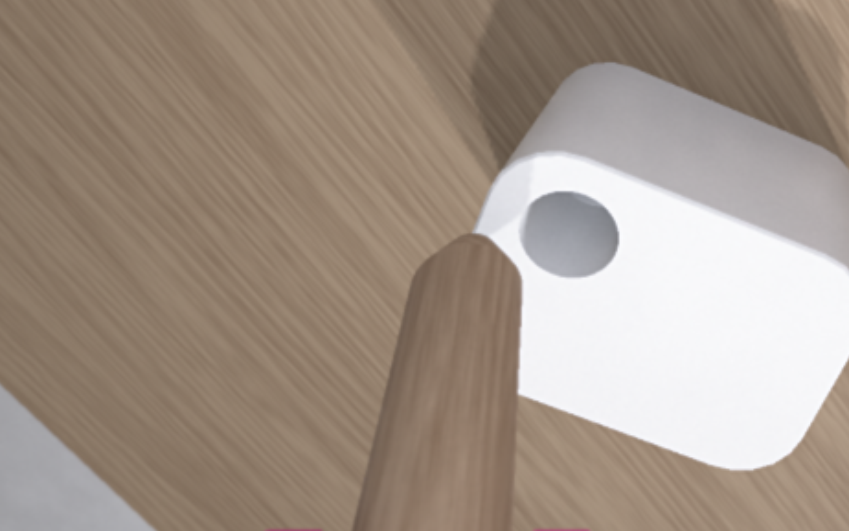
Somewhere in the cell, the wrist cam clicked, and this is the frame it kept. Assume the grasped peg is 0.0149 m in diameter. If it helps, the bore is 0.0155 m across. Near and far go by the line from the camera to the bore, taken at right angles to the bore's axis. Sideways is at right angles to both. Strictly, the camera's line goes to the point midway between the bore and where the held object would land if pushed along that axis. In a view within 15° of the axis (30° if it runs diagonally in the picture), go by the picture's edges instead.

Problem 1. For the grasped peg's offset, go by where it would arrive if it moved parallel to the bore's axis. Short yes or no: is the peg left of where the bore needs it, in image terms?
Yes
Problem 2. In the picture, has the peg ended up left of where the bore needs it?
Yes
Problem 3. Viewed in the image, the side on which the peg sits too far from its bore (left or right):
Left
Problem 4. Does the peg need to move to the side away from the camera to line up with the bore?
No
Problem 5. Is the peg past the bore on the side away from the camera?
Yes
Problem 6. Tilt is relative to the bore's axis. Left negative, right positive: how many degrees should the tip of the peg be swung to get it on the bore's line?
14°
